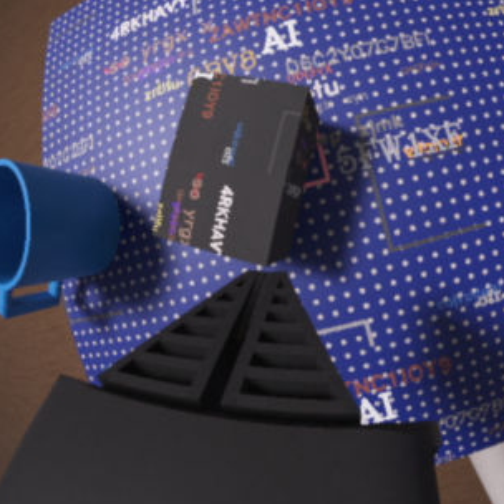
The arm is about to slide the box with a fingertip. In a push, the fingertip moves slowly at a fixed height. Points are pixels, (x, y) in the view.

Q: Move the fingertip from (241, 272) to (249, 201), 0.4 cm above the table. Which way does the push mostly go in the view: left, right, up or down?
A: up

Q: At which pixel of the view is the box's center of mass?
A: (242, 170)

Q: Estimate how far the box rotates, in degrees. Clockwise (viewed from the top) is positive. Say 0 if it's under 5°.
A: 0
